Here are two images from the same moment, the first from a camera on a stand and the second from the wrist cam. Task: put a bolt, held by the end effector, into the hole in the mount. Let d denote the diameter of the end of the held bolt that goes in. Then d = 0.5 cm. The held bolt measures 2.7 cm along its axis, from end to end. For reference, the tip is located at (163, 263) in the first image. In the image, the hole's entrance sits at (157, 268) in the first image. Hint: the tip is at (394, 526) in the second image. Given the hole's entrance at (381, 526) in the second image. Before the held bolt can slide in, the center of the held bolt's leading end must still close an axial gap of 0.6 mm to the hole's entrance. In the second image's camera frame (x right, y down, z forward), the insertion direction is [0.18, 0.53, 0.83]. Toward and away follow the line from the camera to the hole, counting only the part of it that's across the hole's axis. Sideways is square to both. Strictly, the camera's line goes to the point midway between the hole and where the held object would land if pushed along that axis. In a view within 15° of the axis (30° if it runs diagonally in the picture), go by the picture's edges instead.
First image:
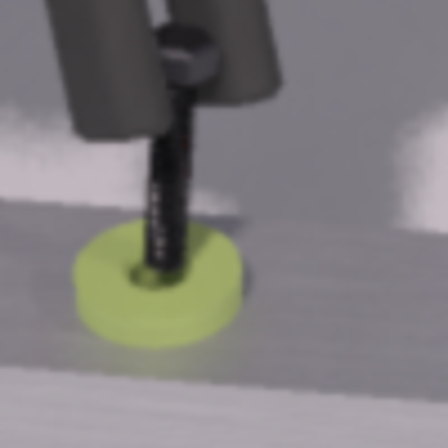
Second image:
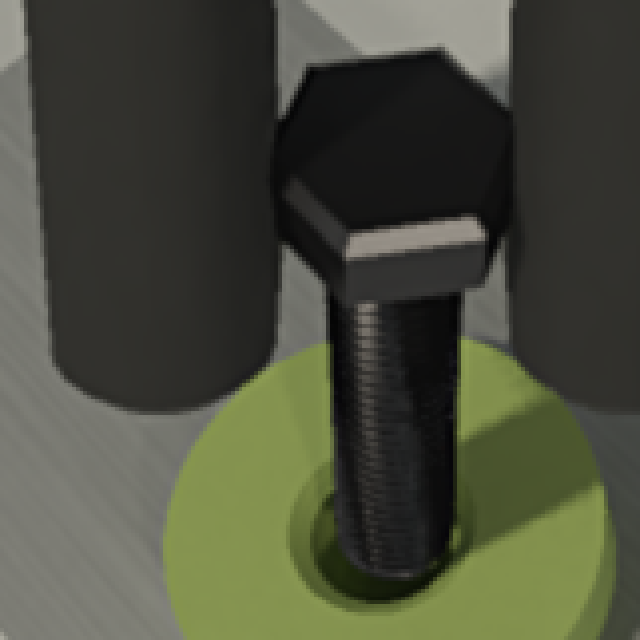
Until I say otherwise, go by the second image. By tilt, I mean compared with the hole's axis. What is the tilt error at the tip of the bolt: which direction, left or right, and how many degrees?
Left, 10°
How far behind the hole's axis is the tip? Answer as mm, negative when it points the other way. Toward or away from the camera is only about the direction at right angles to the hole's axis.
-1
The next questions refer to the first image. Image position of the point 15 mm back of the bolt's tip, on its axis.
(171, 141)
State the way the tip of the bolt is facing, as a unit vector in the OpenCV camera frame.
[-0.08, 0.85, 0.52]
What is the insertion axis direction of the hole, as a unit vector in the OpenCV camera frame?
[0.03, 0.77, 0.64]
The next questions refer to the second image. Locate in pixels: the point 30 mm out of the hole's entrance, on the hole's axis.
(209, 138)
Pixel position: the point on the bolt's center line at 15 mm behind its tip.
(394, 338)
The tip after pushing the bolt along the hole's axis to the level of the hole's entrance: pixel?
(397, 532)
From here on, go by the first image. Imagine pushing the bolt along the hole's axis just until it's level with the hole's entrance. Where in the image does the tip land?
(164, 267)
